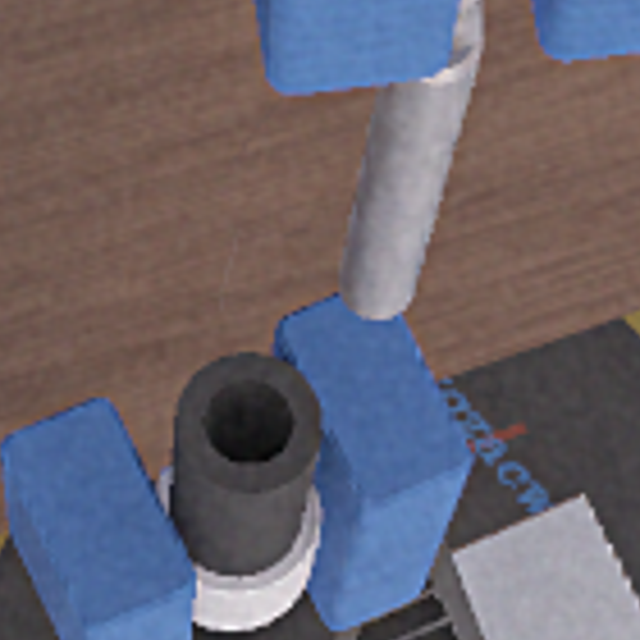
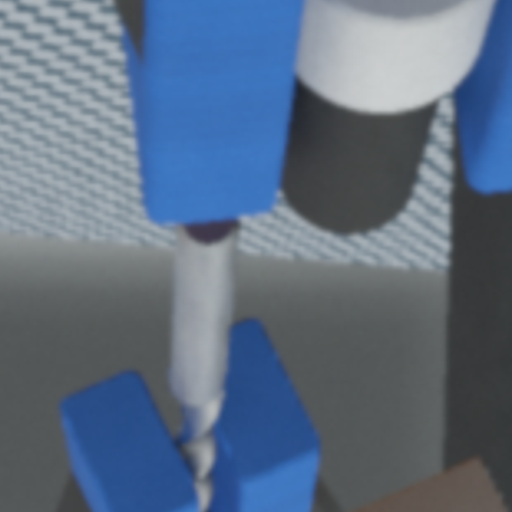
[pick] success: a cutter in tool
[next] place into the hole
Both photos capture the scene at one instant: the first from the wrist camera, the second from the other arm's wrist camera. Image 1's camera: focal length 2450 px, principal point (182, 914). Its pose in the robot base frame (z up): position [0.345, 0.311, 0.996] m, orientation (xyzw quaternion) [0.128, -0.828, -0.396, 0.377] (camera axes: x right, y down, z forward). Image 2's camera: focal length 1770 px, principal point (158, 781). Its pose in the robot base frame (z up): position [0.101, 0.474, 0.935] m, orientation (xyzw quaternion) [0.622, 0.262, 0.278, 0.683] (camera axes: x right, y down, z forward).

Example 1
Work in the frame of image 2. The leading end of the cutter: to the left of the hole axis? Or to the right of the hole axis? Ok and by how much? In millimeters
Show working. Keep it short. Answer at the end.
Leading end at (208, 221), hole at (346, 171)
Gap along the axis ≈ 9.6 mm
Pushed straight in, it lands at (212, 159)
Its miss has a component of 134.4 px to the left
Scale that way ≈ 13.0 px/mm
Offset = 134.4 / 13.0 = 10.3 mm
=> 10.3 mm left
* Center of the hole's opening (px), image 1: (249, 422)
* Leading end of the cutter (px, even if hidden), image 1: (375, 286)
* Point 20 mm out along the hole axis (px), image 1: (266, 304)
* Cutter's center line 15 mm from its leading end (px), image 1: (400, 183)
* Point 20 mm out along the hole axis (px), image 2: (321, 290)
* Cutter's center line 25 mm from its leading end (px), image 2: (199, 350)
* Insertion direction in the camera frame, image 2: [0.01, -0.19, -0.98]
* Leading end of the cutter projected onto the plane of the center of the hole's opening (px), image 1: (361, 343)
